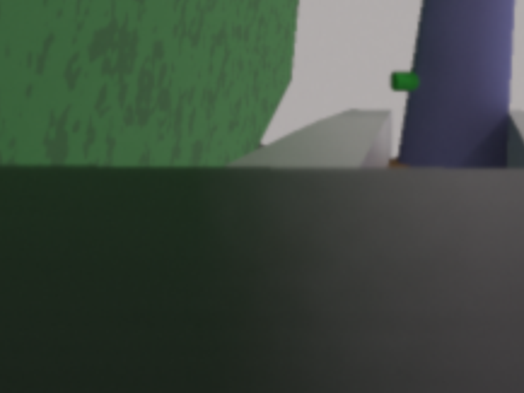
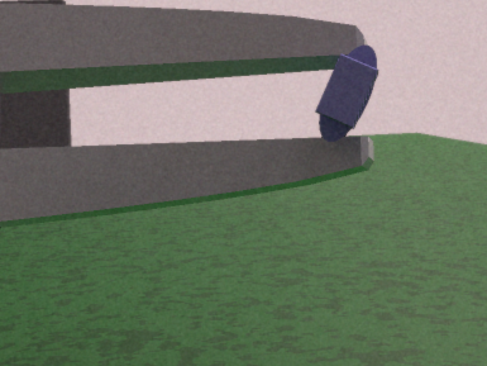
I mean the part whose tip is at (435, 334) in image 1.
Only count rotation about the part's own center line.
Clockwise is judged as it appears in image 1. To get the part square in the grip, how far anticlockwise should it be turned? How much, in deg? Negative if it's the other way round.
-26.2
